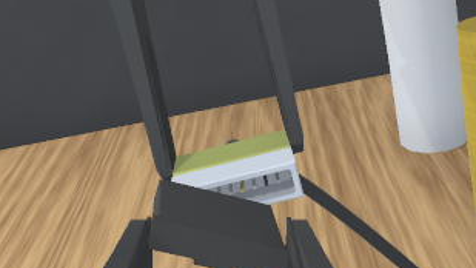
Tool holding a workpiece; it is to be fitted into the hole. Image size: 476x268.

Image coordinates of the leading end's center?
(213, 202)

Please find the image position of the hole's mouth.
(236, 194)

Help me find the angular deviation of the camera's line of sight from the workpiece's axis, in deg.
24

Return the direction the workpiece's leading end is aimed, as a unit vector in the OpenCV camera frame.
[-0.09, -0.30, 0.95]

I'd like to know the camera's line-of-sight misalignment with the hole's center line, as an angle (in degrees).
22

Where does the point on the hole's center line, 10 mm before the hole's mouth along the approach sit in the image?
(238, 214)

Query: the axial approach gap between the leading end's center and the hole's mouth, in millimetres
2

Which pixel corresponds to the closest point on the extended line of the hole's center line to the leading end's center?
(237, 198)

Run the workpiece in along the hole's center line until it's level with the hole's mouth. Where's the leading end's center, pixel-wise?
(213, 199)

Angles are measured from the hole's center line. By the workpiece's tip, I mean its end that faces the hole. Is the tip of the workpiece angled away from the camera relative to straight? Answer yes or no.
no

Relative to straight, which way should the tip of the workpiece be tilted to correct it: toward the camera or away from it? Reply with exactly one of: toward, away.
away

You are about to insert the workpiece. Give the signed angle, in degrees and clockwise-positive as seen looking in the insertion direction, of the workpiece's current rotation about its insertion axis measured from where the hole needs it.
+31°

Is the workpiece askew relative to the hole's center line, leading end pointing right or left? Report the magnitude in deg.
4 degrees left

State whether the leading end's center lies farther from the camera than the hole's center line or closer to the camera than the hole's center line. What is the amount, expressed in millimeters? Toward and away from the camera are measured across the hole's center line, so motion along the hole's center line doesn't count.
1 mm farther

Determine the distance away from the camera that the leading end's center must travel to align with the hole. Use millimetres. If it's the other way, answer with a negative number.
-1

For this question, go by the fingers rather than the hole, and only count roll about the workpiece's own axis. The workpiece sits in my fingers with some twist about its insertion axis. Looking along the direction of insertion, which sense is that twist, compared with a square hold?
Clockwise

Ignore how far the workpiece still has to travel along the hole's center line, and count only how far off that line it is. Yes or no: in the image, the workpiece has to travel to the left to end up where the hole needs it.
No

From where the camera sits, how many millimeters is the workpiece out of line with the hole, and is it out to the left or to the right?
5 mm, to the left
